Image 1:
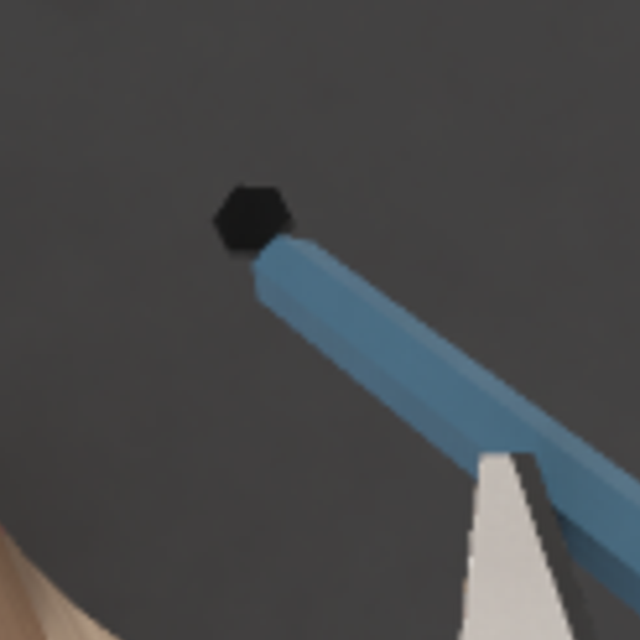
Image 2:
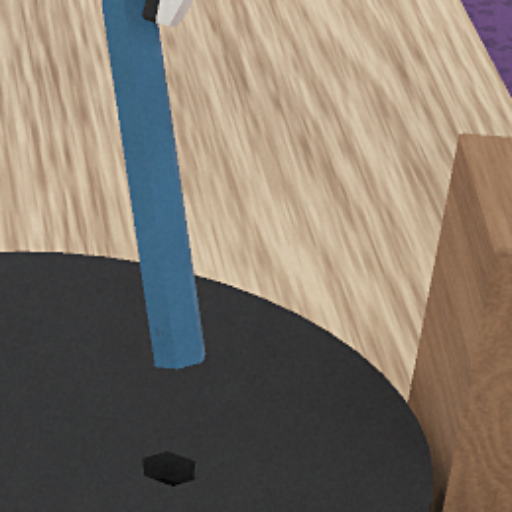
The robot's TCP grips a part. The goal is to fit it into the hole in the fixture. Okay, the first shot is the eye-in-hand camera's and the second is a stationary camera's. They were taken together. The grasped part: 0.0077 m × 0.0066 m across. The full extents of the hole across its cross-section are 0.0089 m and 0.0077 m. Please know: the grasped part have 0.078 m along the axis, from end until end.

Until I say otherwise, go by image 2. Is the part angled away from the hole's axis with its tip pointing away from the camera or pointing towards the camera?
towards
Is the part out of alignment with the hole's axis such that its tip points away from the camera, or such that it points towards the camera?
towards
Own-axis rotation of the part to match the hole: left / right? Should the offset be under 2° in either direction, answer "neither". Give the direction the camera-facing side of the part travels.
right
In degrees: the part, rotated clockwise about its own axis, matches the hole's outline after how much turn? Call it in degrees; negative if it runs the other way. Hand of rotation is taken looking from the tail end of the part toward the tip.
-12
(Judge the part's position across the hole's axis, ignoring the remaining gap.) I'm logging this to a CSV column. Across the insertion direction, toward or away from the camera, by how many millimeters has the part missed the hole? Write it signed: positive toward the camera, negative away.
-1.6
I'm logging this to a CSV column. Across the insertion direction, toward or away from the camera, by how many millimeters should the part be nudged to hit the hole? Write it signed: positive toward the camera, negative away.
1.6
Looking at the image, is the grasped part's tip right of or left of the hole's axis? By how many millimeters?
left, 0.7 mm
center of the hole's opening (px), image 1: [253, 222]
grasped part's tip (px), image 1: [285, 270]
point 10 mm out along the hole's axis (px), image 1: [265, 242]
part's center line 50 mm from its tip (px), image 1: [572, 494]
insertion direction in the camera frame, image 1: [0.00, -0.08, 1.00]
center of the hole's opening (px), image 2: [170, 468]
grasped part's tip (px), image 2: [180, 360]
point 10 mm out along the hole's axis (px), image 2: [178, 409]
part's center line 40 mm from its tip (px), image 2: [139, 79]
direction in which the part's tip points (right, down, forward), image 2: [0.14, 0.96, 0.26]
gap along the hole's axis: 17.0 mm
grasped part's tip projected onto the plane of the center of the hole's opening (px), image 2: [166, 461]
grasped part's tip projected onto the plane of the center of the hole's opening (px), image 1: [264, 235]
